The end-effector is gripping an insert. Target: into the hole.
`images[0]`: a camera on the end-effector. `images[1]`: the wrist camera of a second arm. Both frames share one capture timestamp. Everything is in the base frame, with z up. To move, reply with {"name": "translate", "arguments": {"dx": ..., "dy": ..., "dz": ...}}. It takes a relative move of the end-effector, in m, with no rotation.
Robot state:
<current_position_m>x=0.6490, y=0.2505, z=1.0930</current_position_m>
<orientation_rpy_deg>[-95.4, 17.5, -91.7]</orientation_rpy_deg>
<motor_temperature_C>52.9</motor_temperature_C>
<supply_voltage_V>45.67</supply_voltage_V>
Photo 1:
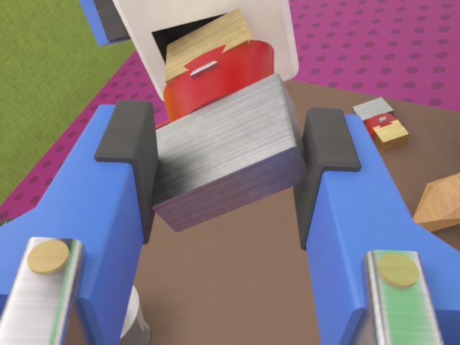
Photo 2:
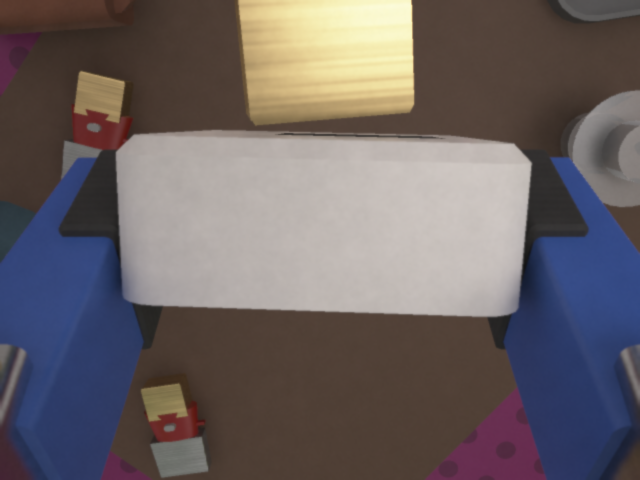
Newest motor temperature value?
52.9 C
